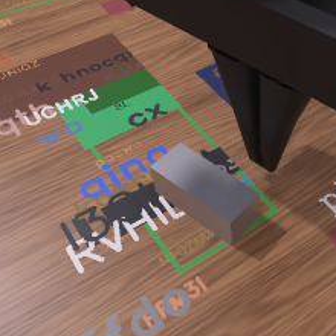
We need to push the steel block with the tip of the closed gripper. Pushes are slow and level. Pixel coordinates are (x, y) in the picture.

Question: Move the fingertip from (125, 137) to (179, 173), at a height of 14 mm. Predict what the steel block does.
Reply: It slides along with almost no turn.
